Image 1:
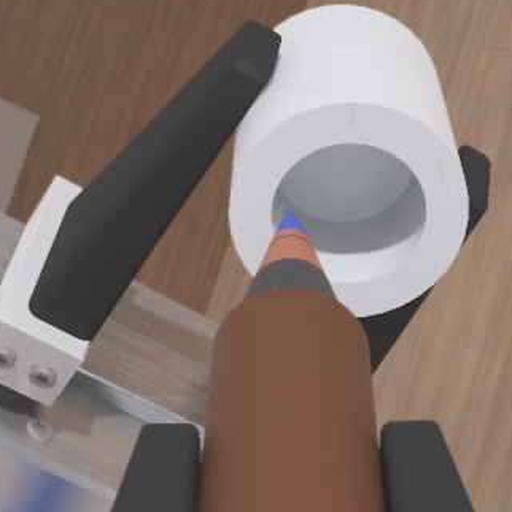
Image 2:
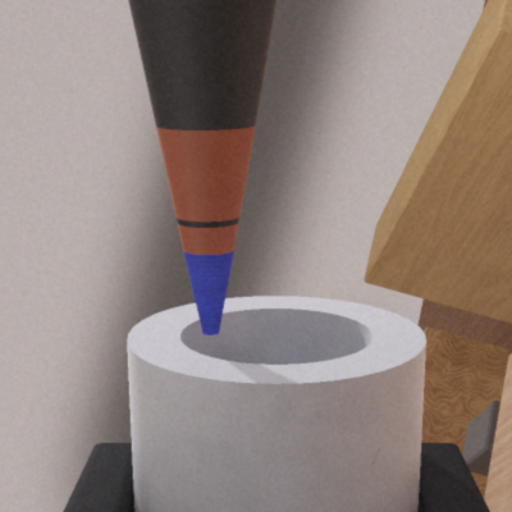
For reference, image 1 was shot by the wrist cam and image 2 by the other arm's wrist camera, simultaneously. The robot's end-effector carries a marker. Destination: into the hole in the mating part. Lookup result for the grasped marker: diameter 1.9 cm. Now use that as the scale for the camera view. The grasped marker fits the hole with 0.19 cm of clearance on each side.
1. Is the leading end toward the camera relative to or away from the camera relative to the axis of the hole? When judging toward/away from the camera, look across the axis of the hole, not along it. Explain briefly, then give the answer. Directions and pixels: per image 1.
Image 1: leading end at [290, 216], hole at [348, 215]
Image 2: leading end at [210, 332], hole at [276, 334]
Let g be the gap along the axis, d the offset away from image 1's camera, and s the offset to the right in image 1
s ≈ -8.5 mm
In image 1 it looks -0.6 mm out along the axis: 0.44 g + 0.89 d + 0.04 s = -0.6
In image 2 it looks 0.1 mm out along the axis: 0.96 g - 0.24 d + 0.17 s = 0.1
Solving: g = 1.4 mm, d = -1.0 mm
=> Toward

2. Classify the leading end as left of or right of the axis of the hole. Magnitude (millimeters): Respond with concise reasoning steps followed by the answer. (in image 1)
Leading end at [290, 216], hole at [348, 215]
Gap along the axis ≈ 1.4 mm
Pushed straight in, it lands at [290, 212]
Its miss has a component of 58.0 px left
Scale that way ≈ 6.86 px/mm
Offset = 58.0 / 6.86 = 8.5 mm
=> Left, 8.5 mm

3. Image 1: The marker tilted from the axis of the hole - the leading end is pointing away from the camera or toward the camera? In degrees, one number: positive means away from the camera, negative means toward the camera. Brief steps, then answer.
If it were straight, the marker would be seen about 26° from end-on
It's seen about 26° from end-on
Its rear end leans 26 - 26 = 0°
=> 0
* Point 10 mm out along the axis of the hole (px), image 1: [351, 247]
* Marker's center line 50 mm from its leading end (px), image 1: [290, 409]
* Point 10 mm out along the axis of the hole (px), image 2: [276, 250]
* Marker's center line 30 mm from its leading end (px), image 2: [204, 58]
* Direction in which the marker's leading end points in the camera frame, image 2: [0.01, 0.95, 0.31]
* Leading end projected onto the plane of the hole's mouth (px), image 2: [211, 344]

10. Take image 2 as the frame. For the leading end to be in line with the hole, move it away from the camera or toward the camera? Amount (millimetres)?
Away, 3.8 mm

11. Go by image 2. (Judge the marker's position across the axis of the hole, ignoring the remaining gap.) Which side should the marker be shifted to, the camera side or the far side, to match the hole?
The far side, 3.8 mm.
